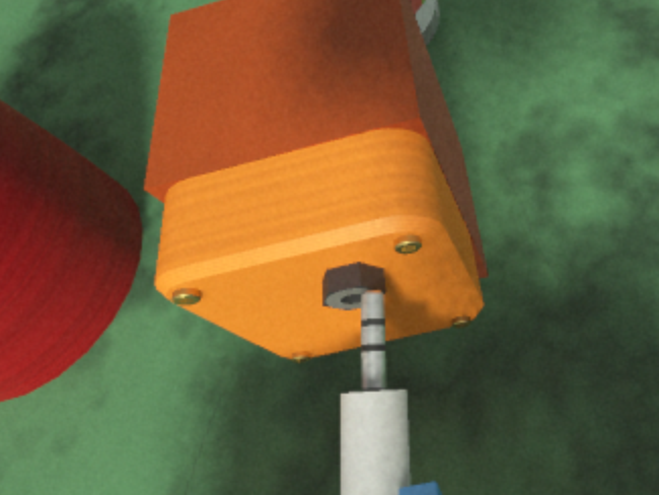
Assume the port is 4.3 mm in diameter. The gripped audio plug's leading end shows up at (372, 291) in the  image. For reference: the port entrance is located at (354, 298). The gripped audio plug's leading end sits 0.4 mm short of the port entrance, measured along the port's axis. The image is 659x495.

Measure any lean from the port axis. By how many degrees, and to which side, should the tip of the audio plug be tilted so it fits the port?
4.1° to the left
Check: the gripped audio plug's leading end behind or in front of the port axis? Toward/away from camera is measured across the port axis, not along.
in front
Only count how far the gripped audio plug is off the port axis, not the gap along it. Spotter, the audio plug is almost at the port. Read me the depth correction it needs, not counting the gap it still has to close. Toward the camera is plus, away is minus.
-3.4 mm
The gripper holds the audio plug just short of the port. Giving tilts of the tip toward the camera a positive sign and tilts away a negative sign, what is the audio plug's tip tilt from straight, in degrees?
+11.1°
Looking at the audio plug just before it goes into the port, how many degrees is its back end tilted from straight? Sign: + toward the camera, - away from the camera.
-11.1°
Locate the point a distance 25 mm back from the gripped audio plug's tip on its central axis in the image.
(375, 480)
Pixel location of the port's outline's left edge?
(340, 300)
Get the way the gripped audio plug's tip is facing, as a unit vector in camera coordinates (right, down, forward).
[-0.06, -0.92, 0.40]
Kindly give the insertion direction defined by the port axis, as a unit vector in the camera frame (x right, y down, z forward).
[-0.15, -0.82, 0.55]
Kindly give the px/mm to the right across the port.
6.5
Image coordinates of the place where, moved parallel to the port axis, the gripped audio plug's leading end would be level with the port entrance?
(372, 288)
